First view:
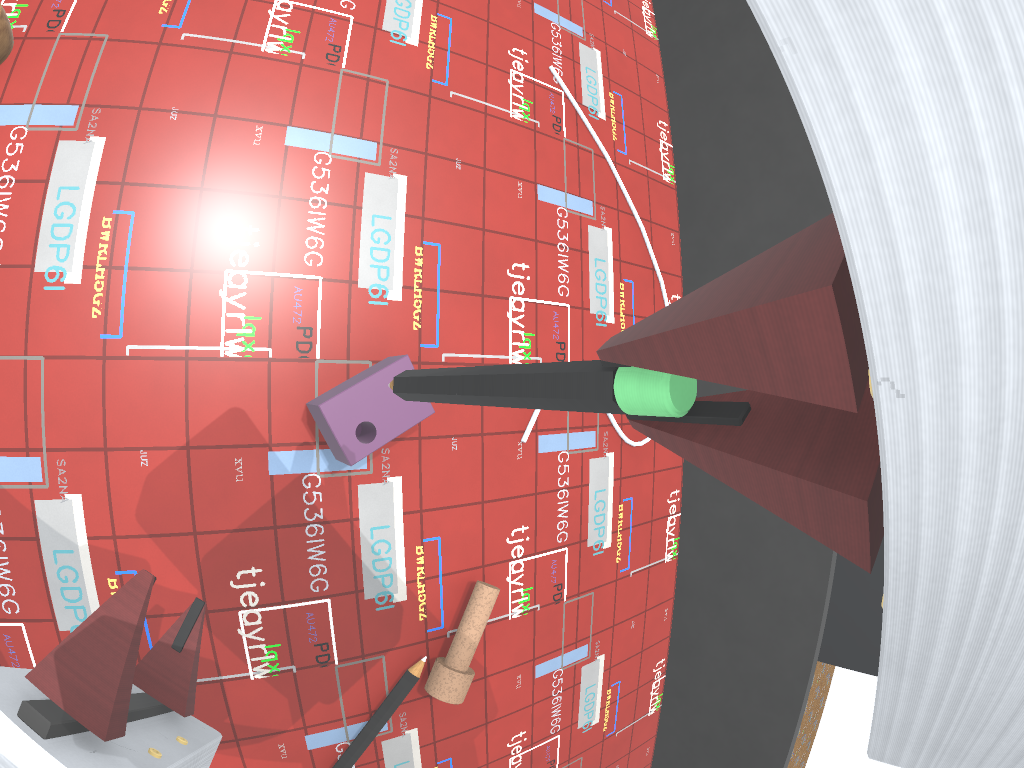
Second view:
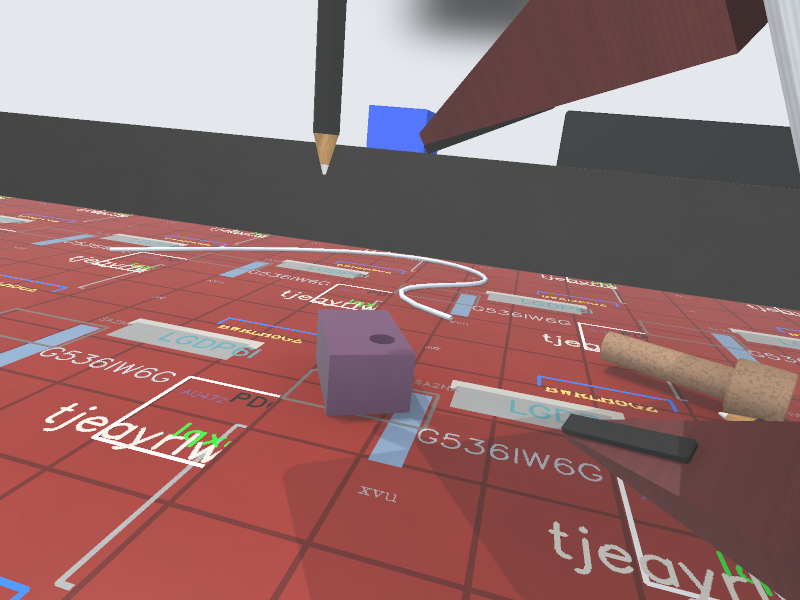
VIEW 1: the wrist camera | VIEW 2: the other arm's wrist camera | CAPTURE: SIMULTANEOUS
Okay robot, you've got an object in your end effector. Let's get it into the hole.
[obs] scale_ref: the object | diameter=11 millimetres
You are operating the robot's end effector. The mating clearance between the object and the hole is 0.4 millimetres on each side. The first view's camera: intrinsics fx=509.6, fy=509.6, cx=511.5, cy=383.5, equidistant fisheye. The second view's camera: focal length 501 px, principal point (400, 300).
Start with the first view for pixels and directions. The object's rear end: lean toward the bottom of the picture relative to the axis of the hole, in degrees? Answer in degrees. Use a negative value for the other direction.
0
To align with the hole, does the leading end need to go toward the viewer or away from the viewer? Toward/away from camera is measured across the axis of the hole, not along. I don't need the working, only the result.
away
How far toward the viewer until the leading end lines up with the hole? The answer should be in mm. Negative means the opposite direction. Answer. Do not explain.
-18.9
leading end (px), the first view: (389, 385)
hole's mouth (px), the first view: (366, 432)
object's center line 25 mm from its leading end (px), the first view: (417, 385)
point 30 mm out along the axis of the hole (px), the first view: (388, 437)
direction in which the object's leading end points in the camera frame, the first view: [-0.59, 0.00, 0.80]
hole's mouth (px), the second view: (382, 339)
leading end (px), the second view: (324, 174)
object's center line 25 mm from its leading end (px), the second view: (327, 105)
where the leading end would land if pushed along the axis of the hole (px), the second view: (316, 340)
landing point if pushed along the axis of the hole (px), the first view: (337, 384)
